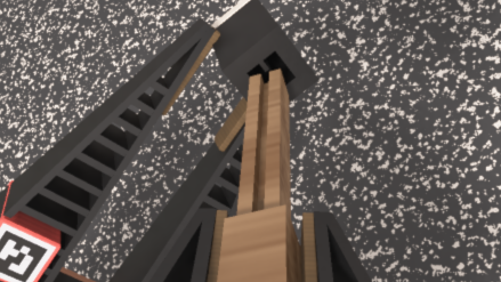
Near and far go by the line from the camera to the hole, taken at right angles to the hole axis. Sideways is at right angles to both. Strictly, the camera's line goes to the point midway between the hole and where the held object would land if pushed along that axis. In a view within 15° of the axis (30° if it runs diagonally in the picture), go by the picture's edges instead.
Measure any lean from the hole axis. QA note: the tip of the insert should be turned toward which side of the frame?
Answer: Left

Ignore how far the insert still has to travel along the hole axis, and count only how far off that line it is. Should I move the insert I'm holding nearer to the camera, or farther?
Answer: I should move it nearer.

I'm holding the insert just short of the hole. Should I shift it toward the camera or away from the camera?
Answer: I should shift it toward the camera.

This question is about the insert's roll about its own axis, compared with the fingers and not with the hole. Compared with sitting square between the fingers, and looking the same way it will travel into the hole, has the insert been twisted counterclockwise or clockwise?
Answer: counterclockwise

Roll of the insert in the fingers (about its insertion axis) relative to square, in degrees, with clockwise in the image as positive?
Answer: -18°

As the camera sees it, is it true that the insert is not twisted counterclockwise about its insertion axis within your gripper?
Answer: No

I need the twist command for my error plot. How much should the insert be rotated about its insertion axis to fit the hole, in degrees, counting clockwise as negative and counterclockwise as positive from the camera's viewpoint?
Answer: 20°

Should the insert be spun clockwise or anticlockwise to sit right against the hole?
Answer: anticlockwise

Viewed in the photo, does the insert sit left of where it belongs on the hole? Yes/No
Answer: Yes

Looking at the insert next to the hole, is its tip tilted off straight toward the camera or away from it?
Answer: Its tip is tilted off toward the camera.

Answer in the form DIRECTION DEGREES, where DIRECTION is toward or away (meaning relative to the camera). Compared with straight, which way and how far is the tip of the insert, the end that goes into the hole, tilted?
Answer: toward 2
